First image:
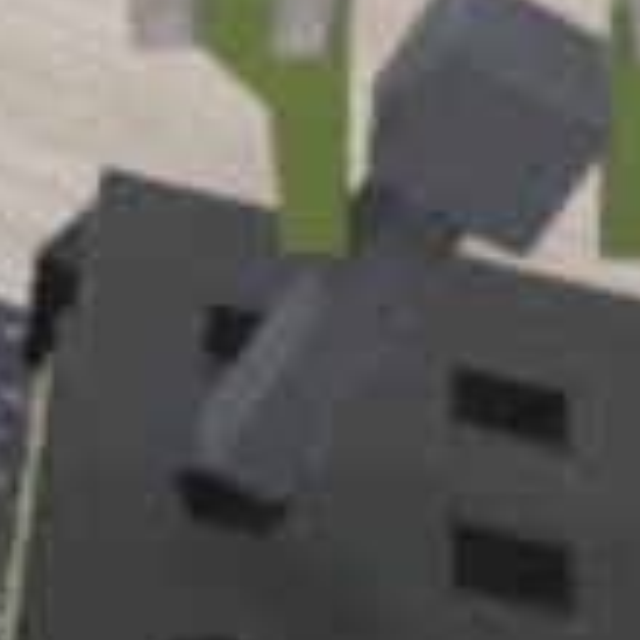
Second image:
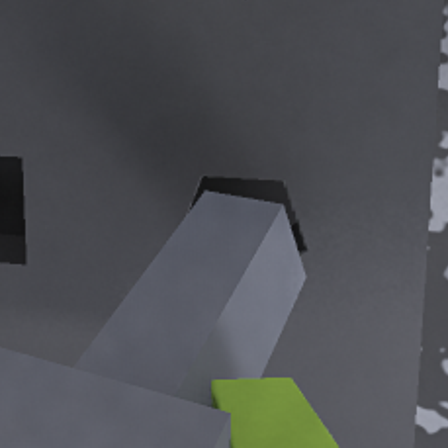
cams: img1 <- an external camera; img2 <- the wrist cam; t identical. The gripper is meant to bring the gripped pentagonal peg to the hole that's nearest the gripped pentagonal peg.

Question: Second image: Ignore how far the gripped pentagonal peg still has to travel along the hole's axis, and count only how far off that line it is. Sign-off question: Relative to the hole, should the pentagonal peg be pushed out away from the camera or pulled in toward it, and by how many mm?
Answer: Out away from the camera, 0.9 mm

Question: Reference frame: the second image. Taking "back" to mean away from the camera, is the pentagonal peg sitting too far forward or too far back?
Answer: too far forward

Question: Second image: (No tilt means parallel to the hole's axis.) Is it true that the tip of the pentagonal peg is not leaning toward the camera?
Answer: Yes

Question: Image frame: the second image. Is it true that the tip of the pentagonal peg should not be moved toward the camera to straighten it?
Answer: No

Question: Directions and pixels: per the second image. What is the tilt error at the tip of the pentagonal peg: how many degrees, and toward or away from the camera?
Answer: 2° away from the camera

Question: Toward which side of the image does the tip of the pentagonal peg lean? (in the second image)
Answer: Right

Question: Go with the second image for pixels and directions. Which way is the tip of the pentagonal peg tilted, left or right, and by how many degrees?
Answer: Right, 15 degrees
